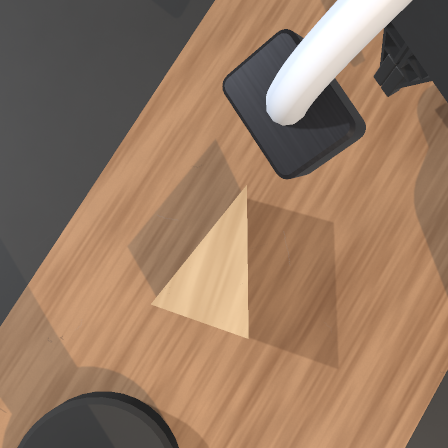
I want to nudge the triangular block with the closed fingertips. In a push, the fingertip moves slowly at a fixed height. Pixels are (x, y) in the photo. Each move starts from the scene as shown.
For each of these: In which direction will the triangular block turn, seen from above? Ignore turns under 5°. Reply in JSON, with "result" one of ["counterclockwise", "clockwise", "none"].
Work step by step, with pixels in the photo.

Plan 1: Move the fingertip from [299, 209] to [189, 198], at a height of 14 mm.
Center of mass: [216, 276]
Looking along the push, its line passes 42 mm right of the center of mass.
Pushing on the right turns it counterclockwise.
Answer: {"result": "counterclockwise"}

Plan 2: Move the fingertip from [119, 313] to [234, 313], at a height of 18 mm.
Center of mass: [216, 276]
Looking along the push, its line passes 20 mm right of the center of mass.
Pushing on the right turns it counterclockwise.
Answer: {"result": "counterclockwise"}

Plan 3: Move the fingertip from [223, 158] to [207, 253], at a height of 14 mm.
Center of mass: [216, 276]
Looking along the push, its line passes 7 mm right of the center of mass.
The fingertip meets that side 61° from head-on, so it slides along it, and the force ends up left of the center of mass.
That turns it clockwise.
Answer: {"result": "clockwise"}

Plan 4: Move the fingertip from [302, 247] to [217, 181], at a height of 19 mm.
Center of mass: [216, 276]
Looking along the push, its line passes 41 mm right of the center of mass.
Pushing on the right turns it counterclockwise.
Answer: {"result": "counterclockwise"}

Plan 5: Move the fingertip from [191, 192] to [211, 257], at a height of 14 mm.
Center of mass: [216, 276]
The line of the push goes through the center of mass.
The fingertip meets that side 35° from head-on, so it slides along it, and the force ends up left of the center of mass.
That turns it clockwise.
Answer: {"result": "clockwise"}
